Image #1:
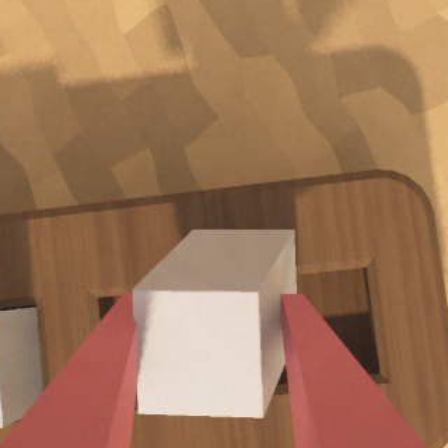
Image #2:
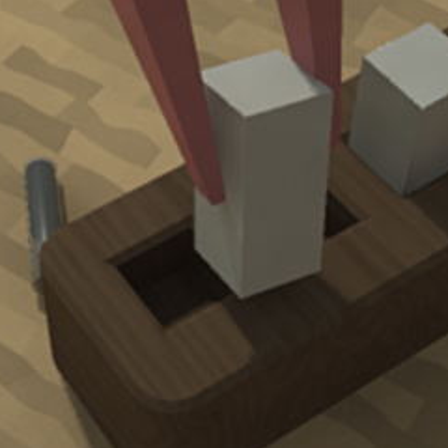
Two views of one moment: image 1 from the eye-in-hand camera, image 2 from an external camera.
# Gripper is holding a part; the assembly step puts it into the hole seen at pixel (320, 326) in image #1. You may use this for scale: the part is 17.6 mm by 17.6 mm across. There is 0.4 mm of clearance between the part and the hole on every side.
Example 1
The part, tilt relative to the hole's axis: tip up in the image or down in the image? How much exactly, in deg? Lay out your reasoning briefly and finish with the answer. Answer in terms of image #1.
Tip at x=245, y=280
30 mm back along its center line: x=211, y=332
If it were straight, that would be at x=233, y=281
The difference has a component of 51.5 px down in the image
At about 7.0 px/mm, that's 51.5 / 7.0 = 7.4 mm
Its rear end leans asin(7.4 / 30) = 14° that way, so its tip points up in the image
Answer: Up, 14 degrees
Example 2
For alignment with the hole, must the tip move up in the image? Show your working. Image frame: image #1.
Tip at x=245, y=280, hole at x=320, y=326
Gap along the axis ≈ 6.0 mm
Pushed straight in, it lands at x=247, y=279
Its miss has a component of 46.2 px up in the image
Scale that way ≈ 5.79 px/mm
Offset = 46.2 / 5.79 = 8.0 mm
Answer: No
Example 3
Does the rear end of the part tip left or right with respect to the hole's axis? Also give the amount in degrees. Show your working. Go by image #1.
Tip at x=245, y=280
30 mm back along its center line: x=211, y=332
If it were straight, that would be at x=233, y=281
The difference has a component of 23.2 px left
At about 6.88 px/mm, that's 23.2 / 6.88 = 3.4 mm
Its rear end leans asin(3.4 / 30) = 7° that way, so its tip points right
Answer: Left, 7 degrees
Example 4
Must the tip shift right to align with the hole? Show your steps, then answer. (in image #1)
Tip at x=245, y=280, hole at x=320, y=326
Gap along the axis ≈ 6.0 mm
Pushed straight in, it lands at x=247, y=279
Its miss has a component of 73.4 px left
Scale that way ≈ 5.71 px/mm
Offset = 73.4 / 5.71 = 12.9 mm
Answer: Yes
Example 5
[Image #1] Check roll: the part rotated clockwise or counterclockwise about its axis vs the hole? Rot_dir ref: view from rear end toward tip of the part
Clockwise
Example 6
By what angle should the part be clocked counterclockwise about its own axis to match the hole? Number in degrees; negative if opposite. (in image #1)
6
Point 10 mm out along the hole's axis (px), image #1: x=321, y=329
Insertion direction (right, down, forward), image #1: [0.08, 0.15, 0.99]
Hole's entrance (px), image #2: x=178, y=272
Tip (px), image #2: x=256, y=259
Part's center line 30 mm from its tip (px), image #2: x=261, y=128
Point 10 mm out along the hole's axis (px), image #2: x=178, y=242
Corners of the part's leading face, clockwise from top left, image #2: x=194, y=248, x=271, y=223, x=320, y=270, x=240, y=299
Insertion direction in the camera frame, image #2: [0.04, 0.64, 0.77]
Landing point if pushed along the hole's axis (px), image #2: x=254, y=277
